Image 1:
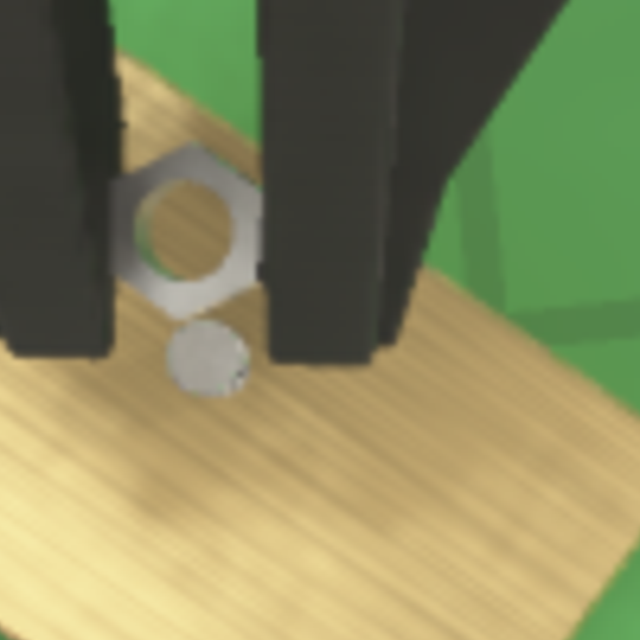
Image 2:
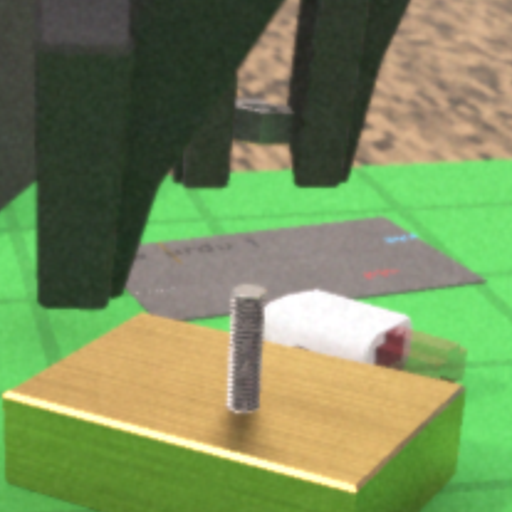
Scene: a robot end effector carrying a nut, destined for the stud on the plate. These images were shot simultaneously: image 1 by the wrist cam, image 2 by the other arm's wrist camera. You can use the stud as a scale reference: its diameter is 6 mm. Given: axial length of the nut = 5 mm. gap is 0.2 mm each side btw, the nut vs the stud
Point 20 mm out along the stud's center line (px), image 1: x=189, y=350
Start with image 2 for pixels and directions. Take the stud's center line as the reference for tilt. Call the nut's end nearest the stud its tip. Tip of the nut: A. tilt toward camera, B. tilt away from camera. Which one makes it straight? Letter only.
B
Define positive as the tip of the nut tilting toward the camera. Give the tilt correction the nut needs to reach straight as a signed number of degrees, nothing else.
-5
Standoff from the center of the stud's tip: 27 mm
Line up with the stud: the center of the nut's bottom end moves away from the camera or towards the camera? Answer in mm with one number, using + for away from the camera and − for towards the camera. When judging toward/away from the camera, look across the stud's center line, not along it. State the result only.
8
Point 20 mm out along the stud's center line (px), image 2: x=254, y=173
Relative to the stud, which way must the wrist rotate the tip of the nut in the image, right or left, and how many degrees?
Right, 6 degrees
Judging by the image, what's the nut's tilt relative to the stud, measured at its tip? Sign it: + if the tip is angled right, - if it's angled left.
-6°
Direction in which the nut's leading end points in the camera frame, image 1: [0.12, -0.19, 0.97]
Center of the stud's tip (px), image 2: x=248, y=290
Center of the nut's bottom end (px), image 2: x=256, y=139
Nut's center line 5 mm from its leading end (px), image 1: x=184, y=231
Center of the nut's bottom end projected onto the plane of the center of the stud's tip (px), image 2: x=248, y=306
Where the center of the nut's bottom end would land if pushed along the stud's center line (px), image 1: x=216, y=259
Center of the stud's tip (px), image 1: x=204, y=357
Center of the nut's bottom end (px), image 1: x=198, y=232
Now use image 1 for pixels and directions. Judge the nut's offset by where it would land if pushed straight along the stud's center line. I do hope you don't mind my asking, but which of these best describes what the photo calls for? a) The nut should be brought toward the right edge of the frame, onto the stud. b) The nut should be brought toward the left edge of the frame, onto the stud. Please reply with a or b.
b
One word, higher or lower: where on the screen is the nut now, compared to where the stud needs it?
higher
